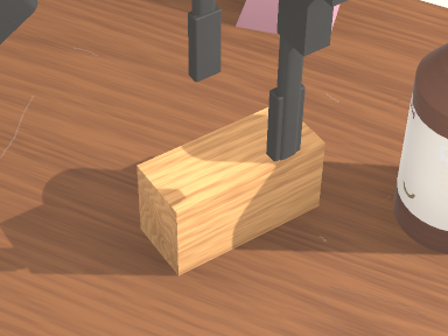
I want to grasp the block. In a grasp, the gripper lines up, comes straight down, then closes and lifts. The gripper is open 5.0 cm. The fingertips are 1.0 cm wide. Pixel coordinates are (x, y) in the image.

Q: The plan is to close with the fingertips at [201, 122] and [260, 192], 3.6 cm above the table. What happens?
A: It's held firmly, and lifts cleanly.
